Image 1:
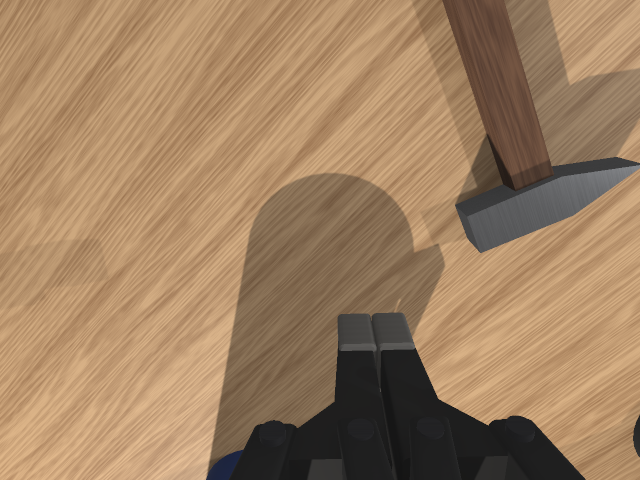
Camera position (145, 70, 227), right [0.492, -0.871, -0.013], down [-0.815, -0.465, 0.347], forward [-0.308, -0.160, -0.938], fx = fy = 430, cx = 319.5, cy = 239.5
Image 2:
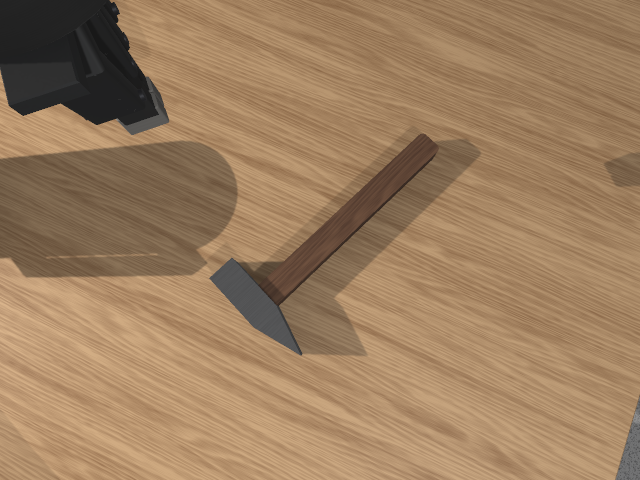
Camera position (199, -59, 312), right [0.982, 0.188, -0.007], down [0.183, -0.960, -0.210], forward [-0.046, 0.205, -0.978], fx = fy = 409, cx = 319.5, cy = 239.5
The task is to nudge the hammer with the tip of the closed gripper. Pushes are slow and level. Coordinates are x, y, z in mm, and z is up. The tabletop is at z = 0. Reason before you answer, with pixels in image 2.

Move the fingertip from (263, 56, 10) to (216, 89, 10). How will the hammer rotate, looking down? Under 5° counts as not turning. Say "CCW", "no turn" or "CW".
Center of mass: (266, 292)
Path: (432, 195) to (378, 145)
Looking along the push, its line passes 143 mm right of the center of mass.
Pushing on the right turns it counterclockwise.
Answer: CCW
